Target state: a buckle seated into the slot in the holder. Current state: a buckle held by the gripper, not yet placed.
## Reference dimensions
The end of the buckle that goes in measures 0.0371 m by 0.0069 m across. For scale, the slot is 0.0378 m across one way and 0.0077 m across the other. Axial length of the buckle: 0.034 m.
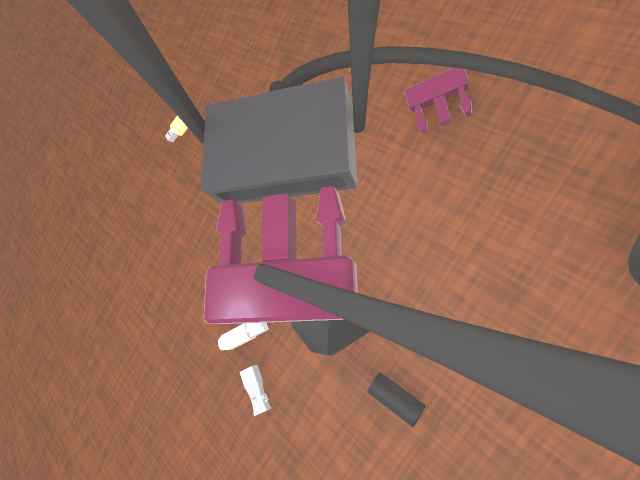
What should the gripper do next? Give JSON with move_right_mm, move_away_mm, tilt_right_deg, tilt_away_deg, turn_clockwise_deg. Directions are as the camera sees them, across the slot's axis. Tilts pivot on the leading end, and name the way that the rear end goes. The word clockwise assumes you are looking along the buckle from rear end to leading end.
{"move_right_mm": 0.0, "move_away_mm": 0.0, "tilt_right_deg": 0, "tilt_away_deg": 0, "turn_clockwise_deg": 0}
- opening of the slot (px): (279, 190)
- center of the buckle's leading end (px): (279, 198)
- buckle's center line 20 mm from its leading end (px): (279, 267)
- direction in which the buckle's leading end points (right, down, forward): [-0.03, -0.97, 0.25]
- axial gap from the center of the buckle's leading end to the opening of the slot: 2.4 mm
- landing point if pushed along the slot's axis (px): (279, 190)
